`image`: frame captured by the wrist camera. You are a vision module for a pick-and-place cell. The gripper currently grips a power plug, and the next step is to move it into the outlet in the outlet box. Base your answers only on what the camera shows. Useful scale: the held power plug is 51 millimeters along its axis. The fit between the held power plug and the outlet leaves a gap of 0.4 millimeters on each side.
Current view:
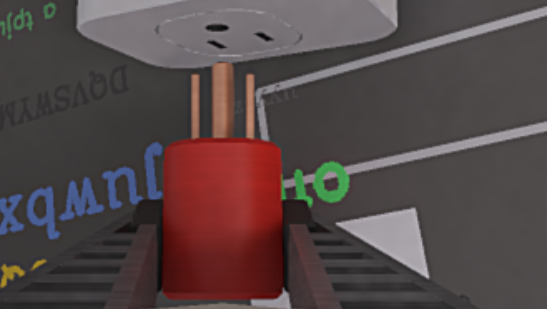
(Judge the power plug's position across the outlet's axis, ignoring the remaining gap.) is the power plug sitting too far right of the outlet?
no
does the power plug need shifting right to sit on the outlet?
yes
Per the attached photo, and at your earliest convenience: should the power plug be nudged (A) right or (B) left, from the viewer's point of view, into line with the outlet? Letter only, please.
A
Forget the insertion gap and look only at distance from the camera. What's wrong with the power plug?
Too far from the camera.
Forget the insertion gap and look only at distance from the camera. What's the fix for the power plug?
Move it toward the camera.
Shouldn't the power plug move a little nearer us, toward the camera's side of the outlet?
Yes
